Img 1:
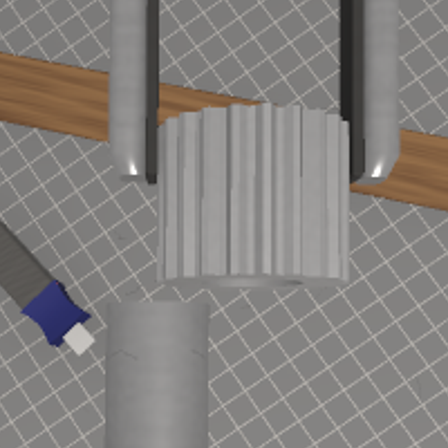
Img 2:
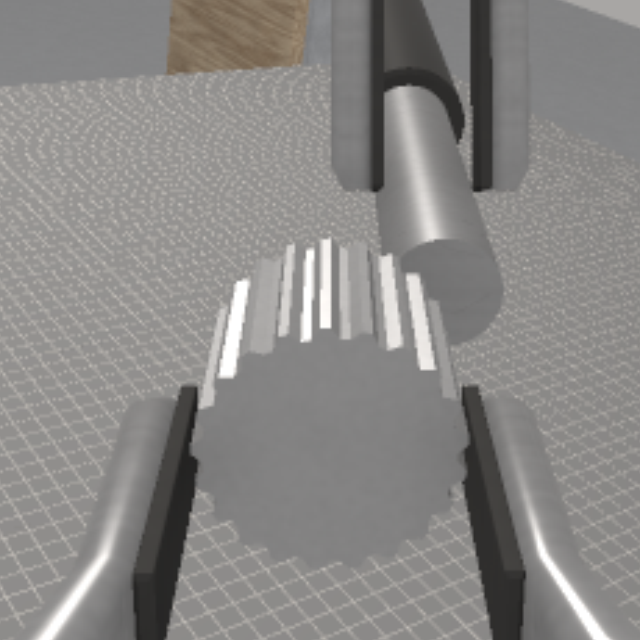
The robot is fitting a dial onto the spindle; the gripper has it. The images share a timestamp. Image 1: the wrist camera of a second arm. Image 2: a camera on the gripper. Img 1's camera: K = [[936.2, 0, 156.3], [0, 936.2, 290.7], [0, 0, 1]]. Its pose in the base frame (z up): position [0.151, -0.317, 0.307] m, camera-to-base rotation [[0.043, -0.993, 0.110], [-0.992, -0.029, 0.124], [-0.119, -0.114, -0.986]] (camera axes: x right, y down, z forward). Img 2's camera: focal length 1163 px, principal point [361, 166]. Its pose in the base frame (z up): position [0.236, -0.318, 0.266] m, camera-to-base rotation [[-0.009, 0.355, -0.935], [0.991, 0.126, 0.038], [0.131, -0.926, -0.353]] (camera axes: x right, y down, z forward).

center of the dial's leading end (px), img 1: [252, 283]
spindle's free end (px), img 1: [157, 304]
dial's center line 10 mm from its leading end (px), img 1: [252, 172]
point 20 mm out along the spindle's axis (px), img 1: [159, 75]
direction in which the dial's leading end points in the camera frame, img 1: [-0.01, 1.00, -0.08]
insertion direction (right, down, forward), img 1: [-0.01, 1.00, -0.08]
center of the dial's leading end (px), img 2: [330, 347]
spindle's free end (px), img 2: [444, 293]
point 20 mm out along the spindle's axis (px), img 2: [476, 441]
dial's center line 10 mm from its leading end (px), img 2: [330, 420]
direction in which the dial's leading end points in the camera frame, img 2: [-0.02, -0.32, 0.95]
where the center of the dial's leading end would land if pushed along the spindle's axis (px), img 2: [330, 333]
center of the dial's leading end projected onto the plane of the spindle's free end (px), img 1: [252, 307]
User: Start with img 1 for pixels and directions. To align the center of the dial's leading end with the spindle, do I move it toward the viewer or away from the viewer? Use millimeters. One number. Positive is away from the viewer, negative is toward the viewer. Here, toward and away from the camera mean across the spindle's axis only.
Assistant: -3.7
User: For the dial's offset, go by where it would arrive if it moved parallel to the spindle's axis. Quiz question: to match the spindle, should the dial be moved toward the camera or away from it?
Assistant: Toward it
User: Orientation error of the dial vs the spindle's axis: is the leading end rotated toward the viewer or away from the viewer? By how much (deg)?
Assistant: 0 degrees
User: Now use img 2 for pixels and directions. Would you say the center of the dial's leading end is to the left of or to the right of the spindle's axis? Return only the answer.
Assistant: left
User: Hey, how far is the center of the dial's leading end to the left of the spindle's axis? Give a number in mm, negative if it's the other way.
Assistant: 8.7
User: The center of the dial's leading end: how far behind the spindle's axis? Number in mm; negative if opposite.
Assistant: 2.3
